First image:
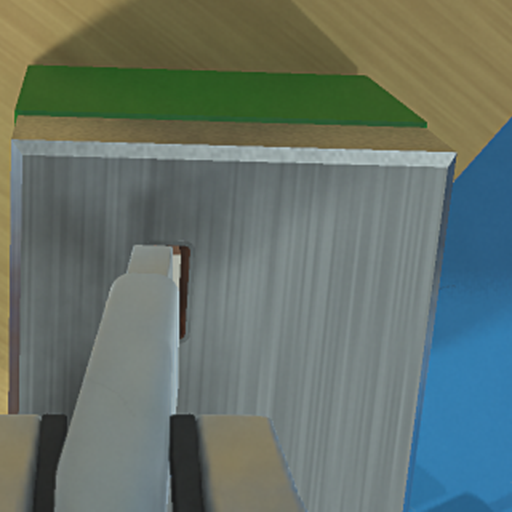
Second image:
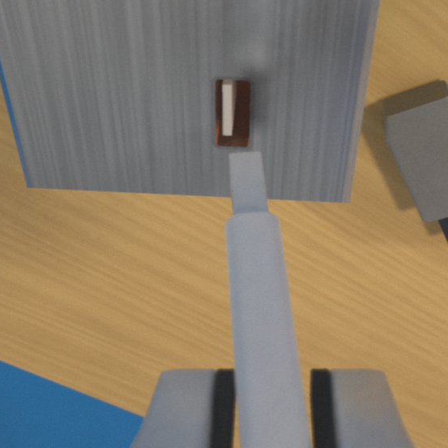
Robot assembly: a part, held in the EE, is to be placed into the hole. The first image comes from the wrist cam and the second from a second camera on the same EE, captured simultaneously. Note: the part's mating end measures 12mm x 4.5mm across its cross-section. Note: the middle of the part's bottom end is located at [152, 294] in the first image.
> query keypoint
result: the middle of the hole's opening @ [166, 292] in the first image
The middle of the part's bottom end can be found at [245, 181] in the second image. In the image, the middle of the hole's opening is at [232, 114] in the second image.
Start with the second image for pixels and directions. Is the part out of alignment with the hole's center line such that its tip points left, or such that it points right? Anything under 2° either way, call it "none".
left
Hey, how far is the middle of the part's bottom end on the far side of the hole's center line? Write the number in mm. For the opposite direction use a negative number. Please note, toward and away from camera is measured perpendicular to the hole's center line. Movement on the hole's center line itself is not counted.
4
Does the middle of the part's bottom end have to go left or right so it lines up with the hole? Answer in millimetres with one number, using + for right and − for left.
-3
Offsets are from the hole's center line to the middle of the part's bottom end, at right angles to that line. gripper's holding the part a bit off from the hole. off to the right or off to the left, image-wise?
to the right
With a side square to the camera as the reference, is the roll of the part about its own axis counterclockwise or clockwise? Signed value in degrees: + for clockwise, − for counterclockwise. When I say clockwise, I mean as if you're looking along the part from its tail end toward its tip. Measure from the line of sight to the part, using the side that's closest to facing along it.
3
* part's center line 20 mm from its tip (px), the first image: [138, 372]
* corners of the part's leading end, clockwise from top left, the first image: [133, 244], [172, 245], [171, 344], [132, 342]
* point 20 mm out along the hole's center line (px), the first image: [181, 372]
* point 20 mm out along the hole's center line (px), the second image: [221, 207]
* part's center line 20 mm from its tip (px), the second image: [257, 295]
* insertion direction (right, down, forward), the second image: [0.03, -0.66, 0.75]
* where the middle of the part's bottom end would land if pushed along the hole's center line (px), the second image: [249, 137]
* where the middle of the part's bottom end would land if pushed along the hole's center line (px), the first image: [147, 260]
